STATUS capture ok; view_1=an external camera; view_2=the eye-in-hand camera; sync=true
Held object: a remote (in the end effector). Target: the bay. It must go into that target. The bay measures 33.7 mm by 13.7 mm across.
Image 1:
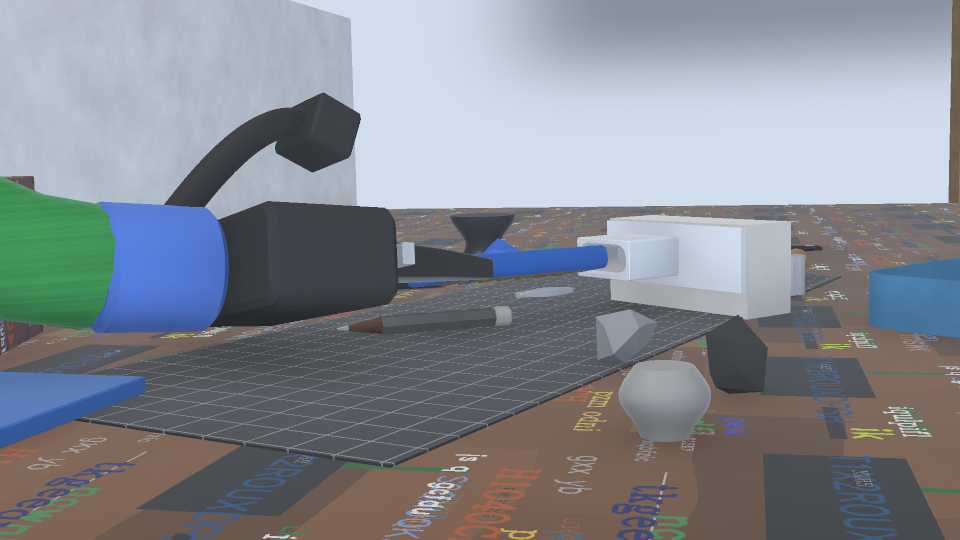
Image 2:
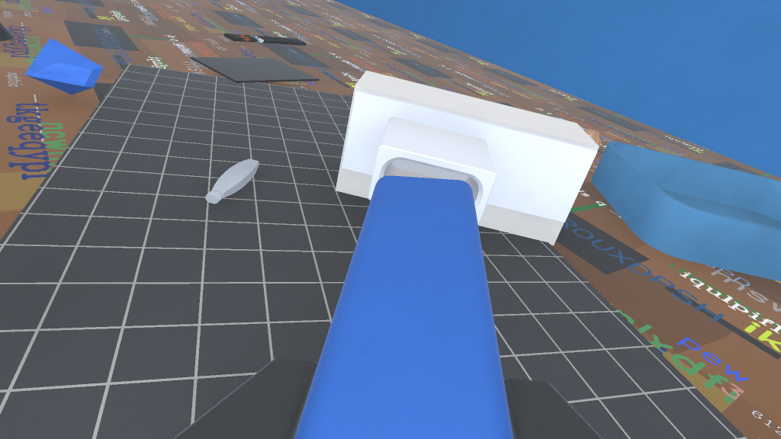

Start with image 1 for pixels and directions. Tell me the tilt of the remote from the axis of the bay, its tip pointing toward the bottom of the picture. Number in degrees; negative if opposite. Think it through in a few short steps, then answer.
Tip at (587,259)
50 mm back along its center line: (514,265)
If it were straight, that would be at (514,266)
The difference has a component of 1.4 px toward the top of the picture
At about 1.95 px/mm, that's 1.4 / 1.95 = 0.7 mm
Its tail end leans asin(0.7 / 50) = 1° that way, so its tip points toward the bottom of the picture
Answer: 1

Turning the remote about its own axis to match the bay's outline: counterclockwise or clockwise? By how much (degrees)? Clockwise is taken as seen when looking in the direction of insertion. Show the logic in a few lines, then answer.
Across its tip, its midline runs from (586,247) to (589,270)
Matched to the bay, that would run from (587,247) to (587,270)
So it's rolled about 11° counterclockwise
Answer: clockwise, 11°

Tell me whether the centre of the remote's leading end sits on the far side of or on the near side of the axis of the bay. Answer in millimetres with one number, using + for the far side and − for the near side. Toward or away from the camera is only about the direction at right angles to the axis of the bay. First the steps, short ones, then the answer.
Image 1: tip at (587,259), bay at (602,258)
Image 2: tip at (423,194), bay at (430,187)
Let g be the gap along the axis, d the offset away from image 1's camera, and s the offset downward in image 1
s ≈ -0.6 mm
In image 1 it looks 7.8 mm out along the axis: 0.74 g + 0.67 d = 7.8
In image 2 it looks -2.3 mm across the axis (right is positive): -1.0 d - 0.1 s = -2.3
Solving: g = 8.4 mm, d = 2.4 mm
Answer: 2.4

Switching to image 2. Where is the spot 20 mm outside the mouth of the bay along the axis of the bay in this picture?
(429,212)

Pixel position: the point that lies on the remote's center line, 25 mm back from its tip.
(420,229)

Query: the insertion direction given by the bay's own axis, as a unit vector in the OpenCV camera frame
[0.09, -0.46, 0.88]

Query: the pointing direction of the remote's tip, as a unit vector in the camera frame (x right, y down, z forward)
[0.09, -0.44, 0.89]

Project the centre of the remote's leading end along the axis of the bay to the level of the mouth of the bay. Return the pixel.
(423,185)

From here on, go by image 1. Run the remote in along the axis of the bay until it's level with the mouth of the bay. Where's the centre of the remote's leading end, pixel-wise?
(599,258)

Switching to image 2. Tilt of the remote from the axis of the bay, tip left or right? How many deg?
0°
